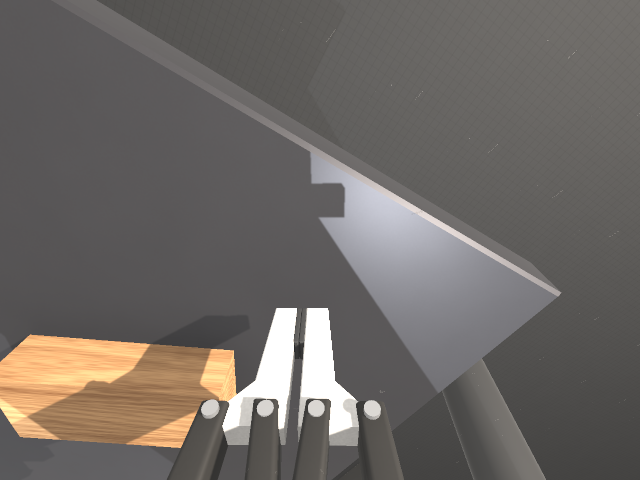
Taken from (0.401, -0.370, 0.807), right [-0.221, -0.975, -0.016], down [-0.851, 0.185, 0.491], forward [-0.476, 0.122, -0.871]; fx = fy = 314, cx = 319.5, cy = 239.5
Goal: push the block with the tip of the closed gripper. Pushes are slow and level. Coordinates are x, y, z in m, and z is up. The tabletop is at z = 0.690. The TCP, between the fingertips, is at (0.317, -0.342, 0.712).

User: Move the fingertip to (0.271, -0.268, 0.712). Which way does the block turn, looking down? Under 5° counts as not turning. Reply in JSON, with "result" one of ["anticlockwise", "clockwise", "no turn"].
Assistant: {"result": "clockwise"}
